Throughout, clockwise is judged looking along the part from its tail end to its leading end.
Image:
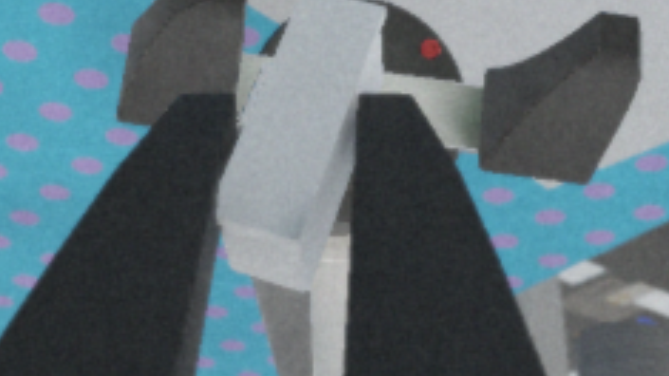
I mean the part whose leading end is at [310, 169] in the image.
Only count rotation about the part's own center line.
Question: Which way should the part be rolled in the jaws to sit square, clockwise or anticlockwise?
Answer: anticlockwise
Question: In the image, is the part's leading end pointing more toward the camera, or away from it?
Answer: away
